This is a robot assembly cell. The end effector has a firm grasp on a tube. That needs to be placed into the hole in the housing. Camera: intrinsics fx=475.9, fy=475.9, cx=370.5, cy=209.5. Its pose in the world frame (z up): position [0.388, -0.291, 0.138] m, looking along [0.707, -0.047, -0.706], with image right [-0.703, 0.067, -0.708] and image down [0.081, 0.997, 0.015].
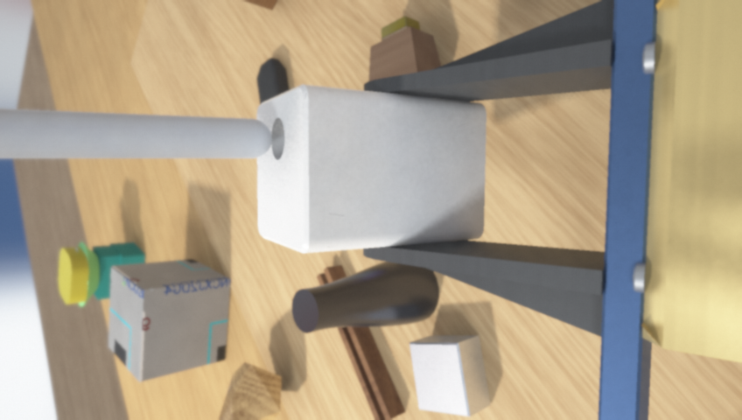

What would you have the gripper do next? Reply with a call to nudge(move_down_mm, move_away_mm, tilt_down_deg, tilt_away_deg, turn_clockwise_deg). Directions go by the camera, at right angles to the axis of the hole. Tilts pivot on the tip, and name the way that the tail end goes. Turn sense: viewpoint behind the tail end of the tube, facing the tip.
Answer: nudge(-0.1, 1.6, -1, 0, 0)

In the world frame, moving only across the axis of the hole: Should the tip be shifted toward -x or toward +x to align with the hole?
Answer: +x

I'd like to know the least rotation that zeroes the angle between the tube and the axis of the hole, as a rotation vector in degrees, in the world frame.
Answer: [1, 0, 0]

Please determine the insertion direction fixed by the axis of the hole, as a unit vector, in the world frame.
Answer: [-0.27, 0.01, -0.96]

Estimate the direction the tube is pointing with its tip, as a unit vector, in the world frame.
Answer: [-0.28, -0.02, -0.96]
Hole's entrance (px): (277, 139)
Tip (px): (270, 138)
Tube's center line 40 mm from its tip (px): (43, 134)
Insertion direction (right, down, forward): [0.87, -0.03, 0.49]
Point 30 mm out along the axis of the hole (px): (121, 132)
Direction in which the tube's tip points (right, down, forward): [0.87, -0.05, 0.48]
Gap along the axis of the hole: 2.0 mm
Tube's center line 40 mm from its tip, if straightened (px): (42, 129)
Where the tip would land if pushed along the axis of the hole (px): (280, 139)
